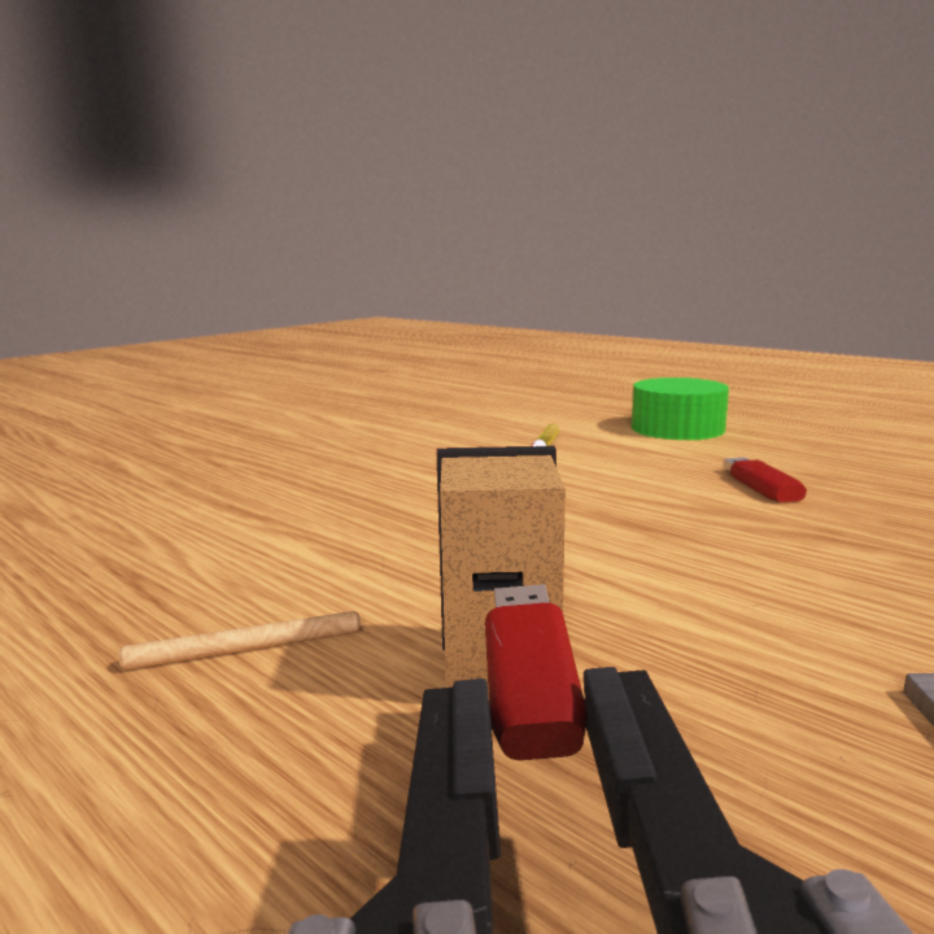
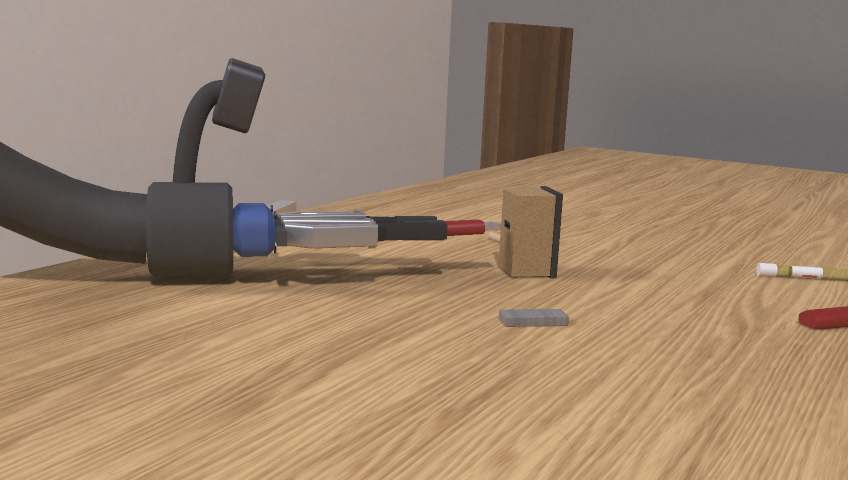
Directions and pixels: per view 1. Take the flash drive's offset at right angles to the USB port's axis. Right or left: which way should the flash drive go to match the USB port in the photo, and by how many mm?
Left, 4.8 mm
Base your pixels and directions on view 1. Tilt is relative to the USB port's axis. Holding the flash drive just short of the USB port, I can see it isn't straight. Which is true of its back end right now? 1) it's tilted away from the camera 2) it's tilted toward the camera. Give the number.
1
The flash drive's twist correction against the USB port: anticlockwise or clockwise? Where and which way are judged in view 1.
The twist correction is clockwise.
